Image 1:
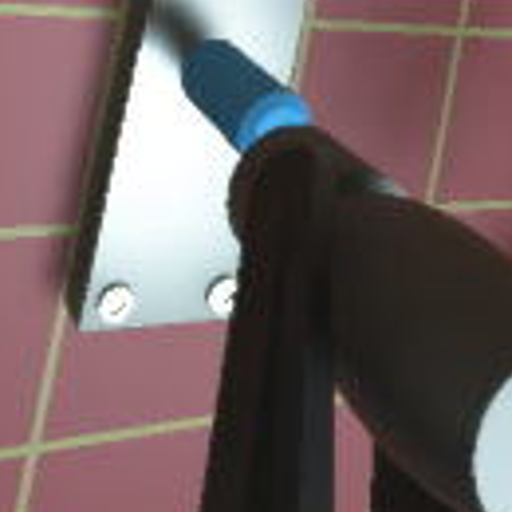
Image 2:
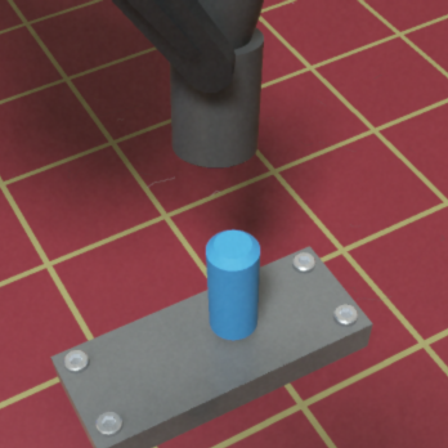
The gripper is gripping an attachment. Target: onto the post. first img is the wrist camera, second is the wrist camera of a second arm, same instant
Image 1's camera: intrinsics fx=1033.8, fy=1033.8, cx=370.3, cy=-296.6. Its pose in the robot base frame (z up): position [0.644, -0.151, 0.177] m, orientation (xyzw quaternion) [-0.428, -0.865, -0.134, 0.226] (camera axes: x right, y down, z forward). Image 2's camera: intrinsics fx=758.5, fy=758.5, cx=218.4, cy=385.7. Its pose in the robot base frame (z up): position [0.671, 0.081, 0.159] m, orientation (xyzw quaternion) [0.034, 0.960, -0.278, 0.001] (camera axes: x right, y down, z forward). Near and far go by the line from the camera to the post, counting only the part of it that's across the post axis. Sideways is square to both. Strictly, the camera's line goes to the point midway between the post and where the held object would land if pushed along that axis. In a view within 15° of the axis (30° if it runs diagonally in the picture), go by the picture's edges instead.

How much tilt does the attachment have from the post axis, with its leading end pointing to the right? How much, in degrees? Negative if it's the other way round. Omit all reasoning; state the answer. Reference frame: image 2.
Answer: -2
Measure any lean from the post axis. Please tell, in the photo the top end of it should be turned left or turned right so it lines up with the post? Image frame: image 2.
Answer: left
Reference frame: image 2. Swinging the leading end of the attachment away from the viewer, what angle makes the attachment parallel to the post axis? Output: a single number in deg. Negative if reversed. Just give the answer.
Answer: 11
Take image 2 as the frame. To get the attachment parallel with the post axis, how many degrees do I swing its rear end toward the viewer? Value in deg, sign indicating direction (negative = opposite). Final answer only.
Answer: 11
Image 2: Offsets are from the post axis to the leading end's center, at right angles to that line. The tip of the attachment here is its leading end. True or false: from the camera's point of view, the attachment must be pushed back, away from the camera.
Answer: False
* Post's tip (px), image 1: (280, 136)
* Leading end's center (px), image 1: (289, 192)
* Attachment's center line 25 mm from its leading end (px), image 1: (354, 256)
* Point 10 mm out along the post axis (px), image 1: (307, 161)
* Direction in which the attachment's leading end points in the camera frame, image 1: [-0.39, 0.12, 0.91]
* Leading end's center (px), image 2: (214, 146)
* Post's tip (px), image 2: (232, 244)
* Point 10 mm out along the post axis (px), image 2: (232, 214)
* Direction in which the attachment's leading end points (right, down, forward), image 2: [-0.02, 0.69, 0.73]
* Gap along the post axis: 22 mm
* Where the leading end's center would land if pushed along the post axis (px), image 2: (217, 218)
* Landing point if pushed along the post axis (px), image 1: (229, 131)
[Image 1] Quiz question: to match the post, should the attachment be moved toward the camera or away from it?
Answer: Away from it
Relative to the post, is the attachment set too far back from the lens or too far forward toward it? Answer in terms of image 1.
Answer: Too far forward toward the lens, 8 mm.
